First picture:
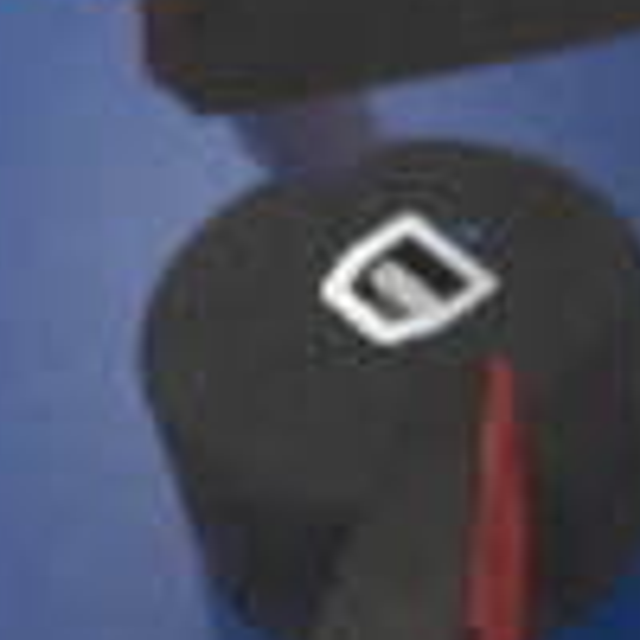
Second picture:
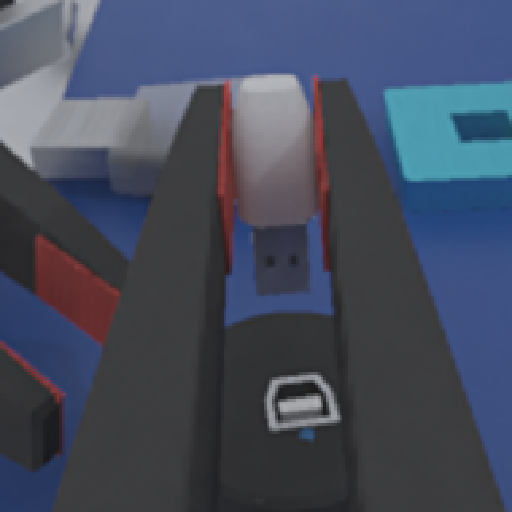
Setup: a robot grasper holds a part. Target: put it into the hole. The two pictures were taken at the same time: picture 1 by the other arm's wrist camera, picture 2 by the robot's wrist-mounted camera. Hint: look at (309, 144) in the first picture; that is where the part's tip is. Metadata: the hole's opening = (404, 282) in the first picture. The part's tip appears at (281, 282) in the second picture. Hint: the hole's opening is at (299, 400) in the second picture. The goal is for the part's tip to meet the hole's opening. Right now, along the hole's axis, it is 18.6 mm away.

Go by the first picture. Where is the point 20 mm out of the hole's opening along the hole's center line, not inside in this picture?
(366, 82)

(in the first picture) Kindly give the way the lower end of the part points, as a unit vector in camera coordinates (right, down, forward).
[0.20, 0.61, 0.77]

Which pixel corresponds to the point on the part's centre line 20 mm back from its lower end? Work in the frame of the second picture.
(274, 160)

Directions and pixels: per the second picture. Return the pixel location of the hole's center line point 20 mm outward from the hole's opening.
(292, 299)

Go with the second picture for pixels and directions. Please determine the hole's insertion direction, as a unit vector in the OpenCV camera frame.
[0.08, 0.90, 0.42]

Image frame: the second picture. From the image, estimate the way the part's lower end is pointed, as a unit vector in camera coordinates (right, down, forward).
[0.07, 0.96, 0.27]

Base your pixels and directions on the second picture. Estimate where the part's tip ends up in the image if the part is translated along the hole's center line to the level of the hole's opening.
(288, 373)

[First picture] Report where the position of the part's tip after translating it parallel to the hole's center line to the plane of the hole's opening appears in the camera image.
(350, 328)

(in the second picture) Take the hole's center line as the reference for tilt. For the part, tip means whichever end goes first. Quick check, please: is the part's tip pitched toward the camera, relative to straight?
Yes

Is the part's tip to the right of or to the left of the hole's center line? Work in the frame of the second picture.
left

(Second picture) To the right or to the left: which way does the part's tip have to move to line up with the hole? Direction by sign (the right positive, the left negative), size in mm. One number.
+1.4

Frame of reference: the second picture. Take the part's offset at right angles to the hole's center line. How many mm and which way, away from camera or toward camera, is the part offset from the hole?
5.7 mm away from the camera.

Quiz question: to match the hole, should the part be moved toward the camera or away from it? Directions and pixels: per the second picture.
Toward it

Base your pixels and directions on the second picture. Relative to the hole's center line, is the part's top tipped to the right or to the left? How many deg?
1° right

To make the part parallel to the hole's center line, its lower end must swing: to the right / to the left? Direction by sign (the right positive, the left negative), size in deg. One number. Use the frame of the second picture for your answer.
+1

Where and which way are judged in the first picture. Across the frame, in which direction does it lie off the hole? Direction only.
left
